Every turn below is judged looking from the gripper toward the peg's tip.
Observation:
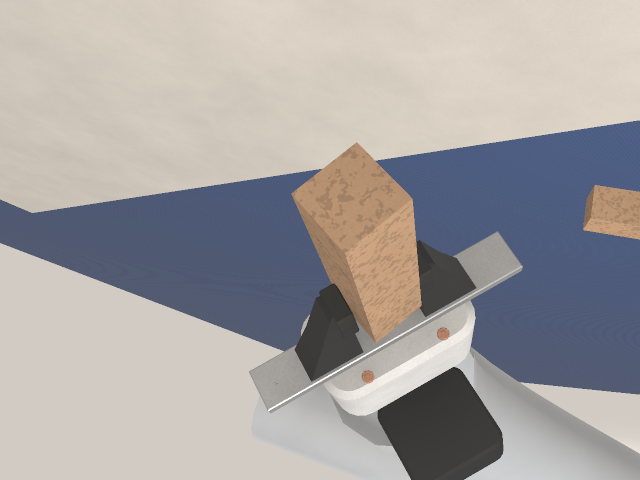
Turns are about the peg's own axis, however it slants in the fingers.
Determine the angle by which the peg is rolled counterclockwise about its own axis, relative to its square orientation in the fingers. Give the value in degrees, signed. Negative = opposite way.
-10.4
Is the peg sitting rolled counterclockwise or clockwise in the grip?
Clockwise
